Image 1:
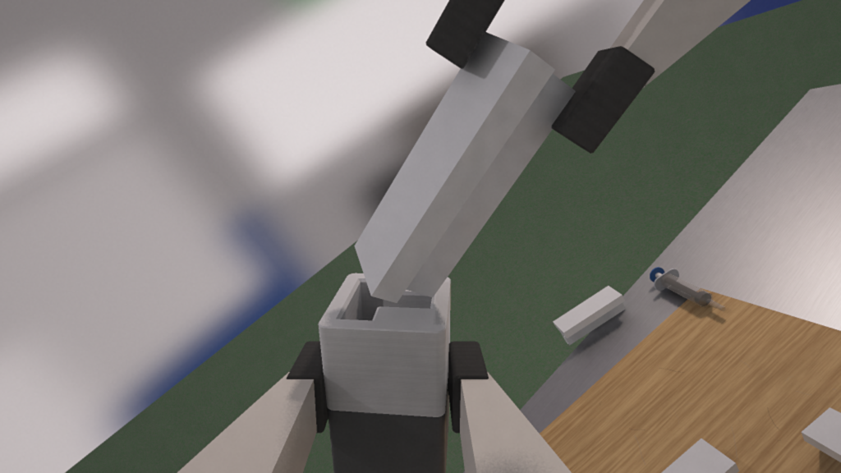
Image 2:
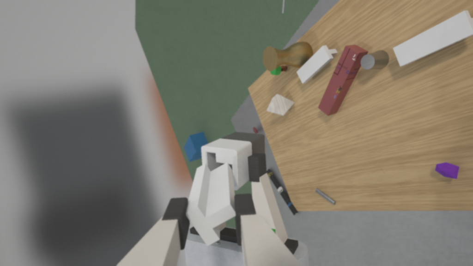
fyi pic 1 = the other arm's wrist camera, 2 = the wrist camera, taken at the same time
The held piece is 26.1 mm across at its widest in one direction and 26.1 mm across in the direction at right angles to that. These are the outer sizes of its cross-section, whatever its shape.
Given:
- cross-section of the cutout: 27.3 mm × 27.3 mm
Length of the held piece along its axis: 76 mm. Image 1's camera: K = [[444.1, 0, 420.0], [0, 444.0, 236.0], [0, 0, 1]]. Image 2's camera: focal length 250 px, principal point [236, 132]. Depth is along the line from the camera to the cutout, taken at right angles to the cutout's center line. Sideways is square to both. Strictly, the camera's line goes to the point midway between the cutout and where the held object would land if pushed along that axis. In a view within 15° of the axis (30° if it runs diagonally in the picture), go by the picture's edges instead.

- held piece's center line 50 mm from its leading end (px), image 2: [215, 199]
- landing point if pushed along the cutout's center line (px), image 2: [221, 170]
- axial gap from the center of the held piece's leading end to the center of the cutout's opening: 7.7 mm

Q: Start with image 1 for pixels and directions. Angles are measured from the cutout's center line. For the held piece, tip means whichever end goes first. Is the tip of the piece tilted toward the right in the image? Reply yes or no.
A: no
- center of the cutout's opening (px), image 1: [390, 298]
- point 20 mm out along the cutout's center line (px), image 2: [206, 175]
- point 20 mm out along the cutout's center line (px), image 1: [388, 242]
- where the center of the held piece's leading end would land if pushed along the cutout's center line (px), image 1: [397, 301]

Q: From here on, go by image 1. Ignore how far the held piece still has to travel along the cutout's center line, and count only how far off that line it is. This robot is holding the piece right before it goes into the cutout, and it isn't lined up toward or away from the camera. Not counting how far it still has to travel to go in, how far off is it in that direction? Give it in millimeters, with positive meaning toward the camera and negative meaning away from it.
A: +2.1 mm
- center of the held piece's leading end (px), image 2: [217, 173]
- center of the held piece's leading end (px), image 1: [397, 279]

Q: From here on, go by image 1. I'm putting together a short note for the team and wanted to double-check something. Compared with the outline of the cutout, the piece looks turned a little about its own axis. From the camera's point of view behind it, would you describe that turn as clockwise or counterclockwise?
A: Counterclockwise

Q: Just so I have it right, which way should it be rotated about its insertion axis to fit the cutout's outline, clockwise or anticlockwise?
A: Clockwise
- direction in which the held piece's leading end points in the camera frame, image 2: [-0.06, -0.22, 0.97]
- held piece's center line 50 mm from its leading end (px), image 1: [483, 148]

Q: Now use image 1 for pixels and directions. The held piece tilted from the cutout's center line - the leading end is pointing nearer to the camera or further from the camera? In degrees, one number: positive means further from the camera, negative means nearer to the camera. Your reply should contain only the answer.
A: 6
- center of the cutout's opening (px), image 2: [219, 168]

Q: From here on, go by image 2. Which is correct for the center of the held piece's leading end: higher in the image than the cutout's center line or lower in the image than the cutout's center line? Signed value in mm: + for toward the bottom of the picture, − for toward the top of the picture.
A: 2.9

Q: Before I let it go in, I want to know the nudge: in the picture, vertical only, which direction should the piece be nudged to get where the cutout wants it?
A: Up
